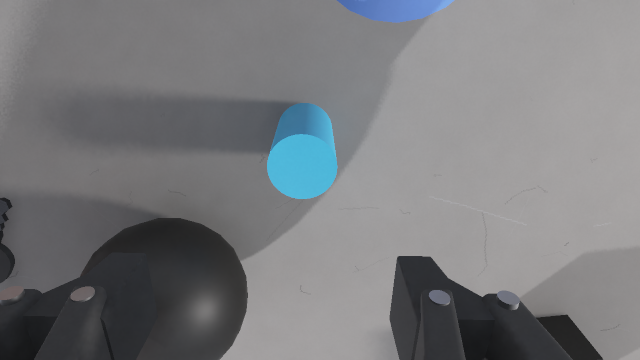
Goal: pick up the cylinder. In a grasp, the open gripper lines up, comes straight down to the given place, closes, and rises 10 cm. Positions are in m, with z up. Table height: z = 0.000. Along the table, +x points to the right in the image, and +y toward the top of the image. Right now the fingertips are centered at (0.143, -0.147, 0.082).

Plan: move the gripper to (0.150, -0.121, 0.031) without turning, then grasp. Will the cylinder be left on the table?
No.

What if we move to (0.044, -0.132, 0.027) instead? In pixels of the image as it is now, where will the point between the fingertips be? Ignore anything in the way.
(26, 165)

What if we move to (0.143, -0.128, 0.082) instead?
(269, 229)
